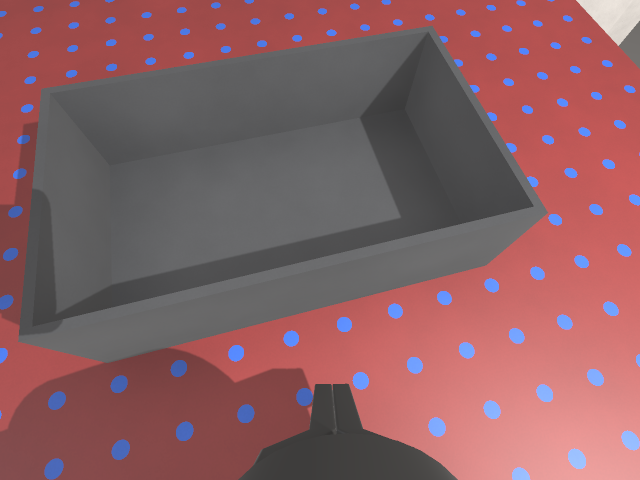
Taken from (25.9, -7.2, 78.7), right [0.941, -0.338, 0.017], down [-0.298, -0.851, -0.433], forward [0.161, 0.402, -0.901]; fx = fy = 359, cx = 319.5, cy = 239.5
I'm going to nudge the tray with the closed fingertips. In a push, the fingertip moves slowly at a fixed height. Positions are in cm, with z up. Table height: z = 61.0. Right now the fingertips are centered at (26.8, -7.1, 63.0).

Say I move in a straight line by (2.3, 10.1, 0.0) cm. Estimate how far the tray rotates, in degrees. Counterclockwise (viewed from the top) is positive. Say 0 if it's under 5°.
9
